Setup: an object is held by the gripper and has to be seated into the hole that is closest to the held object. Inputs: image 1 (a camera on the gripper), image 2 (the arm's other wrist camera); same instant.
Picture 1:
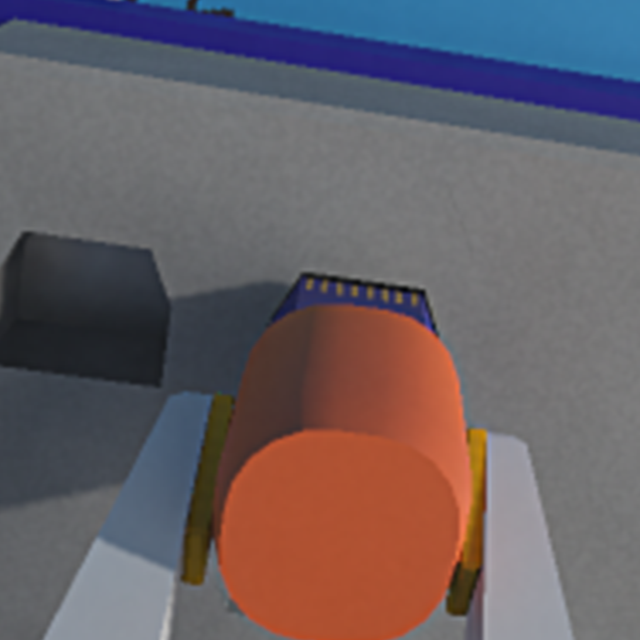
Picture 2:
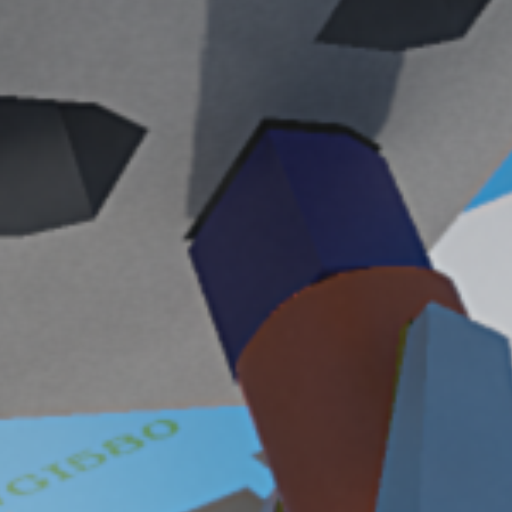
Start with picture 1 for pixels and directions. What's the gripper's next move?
It's lined up and straight, so push it straight in.
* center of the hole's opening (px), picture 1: (353,347)
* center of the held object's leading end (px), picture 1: (352,351)
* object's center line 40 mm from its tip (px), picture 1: (341,518)
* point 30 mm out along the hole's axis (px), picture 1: (346,461)
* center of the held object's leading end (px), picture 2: (291,192)
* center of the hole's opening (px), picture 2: (288,184)
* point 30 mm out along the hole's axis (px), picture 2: (400,462)
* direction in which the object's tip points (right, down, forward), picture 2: [-0.40, -0.79, 0.47]
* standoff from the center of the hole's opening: 1.1 mm
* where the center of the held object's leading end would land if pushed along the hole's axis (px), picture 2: (288,184)
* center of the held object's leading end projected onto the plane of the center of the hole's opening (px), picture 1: (352,348)

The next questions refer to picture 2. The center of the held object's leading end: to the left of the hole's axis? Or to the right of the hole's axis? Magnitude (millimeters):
0.0 mm

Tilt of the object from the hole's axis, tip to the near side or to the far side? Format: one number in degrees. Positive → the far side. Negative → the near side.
0
